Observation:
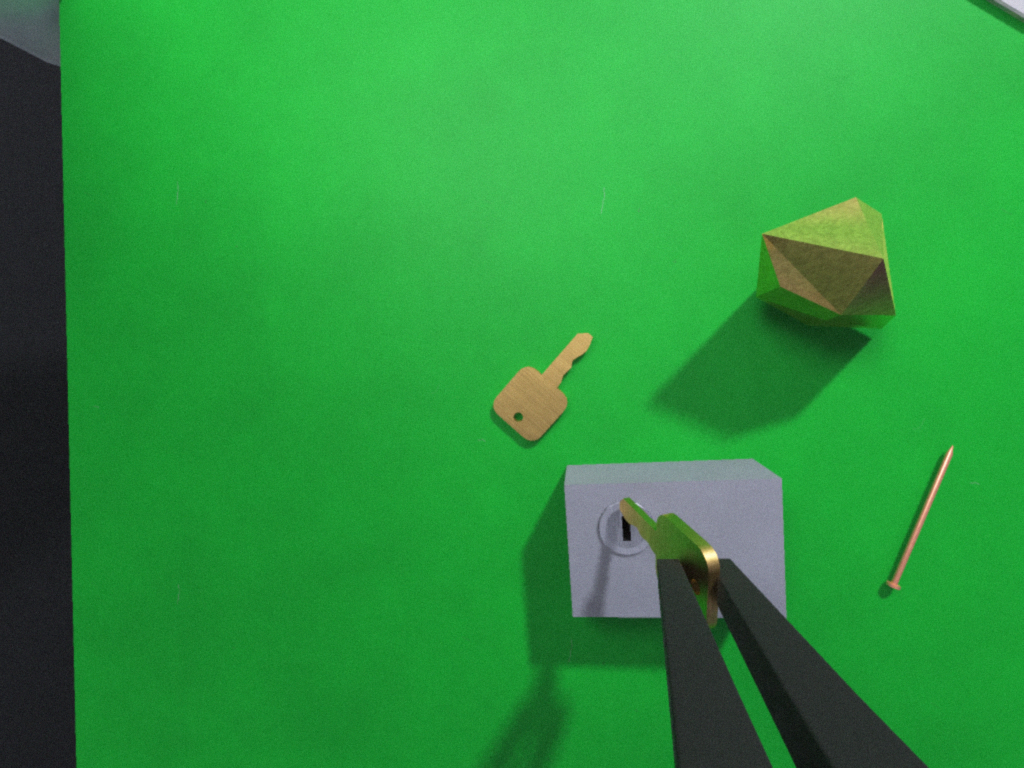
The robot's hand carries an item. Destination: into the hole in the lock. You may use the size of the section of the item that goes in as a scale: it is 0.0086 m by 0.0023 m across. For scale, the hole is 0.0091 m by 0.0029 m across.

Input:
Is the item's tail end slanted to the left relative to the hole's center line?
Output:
No
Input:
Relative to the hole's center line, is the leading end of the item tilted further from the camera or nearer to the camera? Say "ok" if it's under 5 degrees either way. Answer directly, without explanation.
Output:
Nearer
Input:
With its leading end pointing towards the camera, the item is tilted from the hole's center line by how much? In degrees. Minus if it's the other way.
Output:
16
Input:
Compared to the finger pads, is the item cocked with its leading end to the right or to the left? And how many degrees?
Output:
22 degrees left
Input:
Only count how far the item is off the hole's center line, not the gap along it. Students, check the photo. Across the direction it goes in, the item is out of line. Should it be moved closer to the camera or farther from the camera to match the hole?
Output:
Farther
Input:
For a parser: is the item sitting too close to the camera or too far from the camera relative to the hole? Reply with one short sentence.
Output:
It is too close to the camera.
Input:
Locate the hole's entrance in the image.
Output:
[626, 528]
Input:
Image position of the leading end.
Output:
[622, 504]
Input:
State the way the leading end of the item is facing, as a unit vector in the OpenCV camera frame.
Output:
[-0.25, -0.24, 0.94]
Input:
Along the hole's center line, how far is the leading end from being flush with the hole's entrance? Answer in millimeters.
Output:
3.3 mm
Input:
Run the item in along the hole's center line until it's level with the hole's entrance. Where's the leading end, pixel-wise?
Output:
[621, 501]
